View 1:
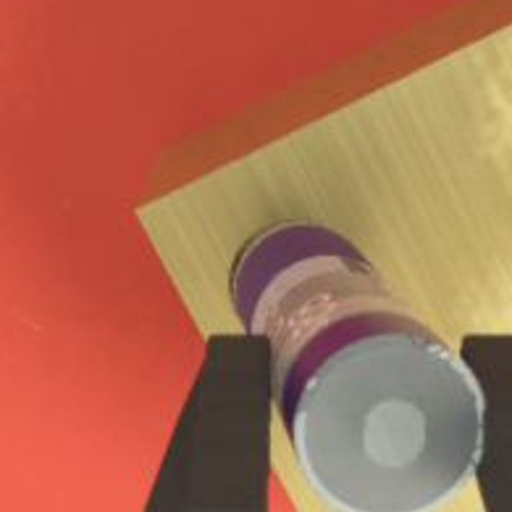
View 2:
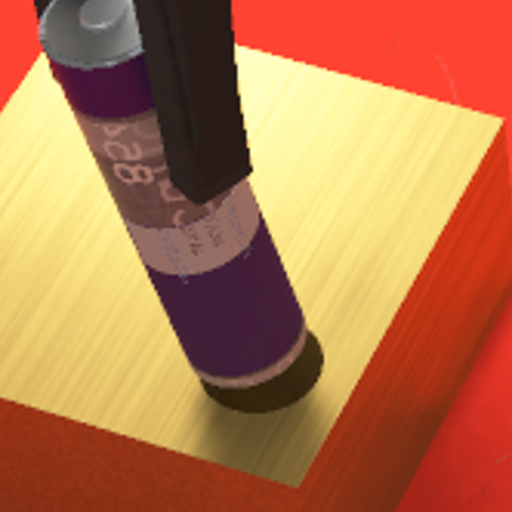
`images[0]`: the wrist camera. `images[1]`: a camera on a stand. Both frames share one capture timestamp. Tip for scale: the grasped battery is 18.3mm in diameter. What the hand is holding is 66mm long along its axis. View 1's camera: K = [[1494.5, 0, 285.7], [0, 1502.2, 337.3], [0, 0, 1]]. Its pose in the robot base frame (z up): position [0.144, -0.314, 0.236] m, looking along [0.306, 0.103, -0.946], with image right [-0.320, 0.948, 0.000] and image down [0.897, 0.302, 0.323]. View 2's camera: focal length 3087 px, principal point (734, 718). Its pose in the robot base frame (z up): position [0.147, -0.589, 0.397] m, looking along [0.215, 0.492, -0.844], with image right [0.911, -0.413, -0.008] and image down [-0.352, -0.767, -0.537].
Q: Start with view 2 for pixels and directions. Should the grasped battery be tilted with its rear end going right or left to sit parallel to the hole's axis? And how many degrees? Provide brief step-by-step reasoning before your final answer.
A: Tip at (247, 341)
50 mm back along its center line: (141, 98)
If it were straight, that would be at (194, 102)
The difference has a component of 51.8 px left
At about 7.54 px/mm, that's 51.8 / 7.54 = 6.9 mm
Its rear end leans asin(6.9 / 50) = 8° that way, so its tip points right
So: Right, 8°
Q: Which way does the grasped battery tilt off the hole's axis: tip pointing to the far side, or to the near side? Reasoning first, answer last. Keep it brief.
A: Tip at (247, 341)
50 mm back along its center line: (141, 98)
If it were straight, that would be at (194, 102)
The difference has a component of 16.7 px to the far side
At about 5.43 px/mm, that's 16.7 / 5.43 = 3.1 mm
Its rear end leans asin(3.1 / 50) = 4° that way, so its tip points to the near side
So: Near side
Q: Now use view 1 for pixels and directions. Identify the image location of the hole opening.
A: (296, 284)
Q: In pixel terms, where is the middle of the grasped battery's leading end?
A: (301, 289)
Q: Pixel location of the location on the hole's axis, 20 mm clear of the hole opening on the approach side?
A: (297, 330)
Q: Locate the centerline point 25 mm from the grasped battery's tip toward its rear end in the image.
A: (328, 331)
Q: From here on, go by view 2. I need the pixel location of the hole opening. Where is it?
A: (260, 363)
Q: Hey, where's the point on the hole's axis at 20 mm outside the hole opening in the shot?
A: (241, 275)
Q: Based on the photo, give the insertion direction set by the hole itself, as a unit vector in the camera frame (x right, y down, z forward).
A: [0.01, 0.54, 0.84]
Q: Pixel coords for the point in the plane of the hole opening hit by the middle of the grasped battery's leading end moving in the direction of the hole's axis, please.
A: (252, 364)
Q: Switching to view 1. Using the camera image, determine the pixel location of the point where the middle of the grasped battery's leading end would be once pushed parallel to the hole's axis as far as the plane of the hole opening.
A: (300, 277)
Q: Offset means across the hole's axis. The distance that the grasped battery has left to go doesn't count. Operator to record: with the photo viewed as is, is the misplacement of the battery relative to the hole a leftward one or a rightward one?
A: Rightward
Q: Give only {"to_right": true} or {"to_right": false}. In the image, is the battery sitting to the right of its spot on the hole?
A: {"to_right": true}
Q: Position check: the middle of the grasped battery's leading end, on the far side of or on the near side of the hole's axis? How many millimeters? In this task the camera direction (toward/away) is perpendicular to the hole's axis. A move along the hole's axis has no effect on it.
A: Near side, 1.0 mm
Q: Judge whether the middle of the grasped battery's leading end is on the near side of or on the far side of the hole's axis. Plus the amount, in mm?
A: Near side, 1.0 mm
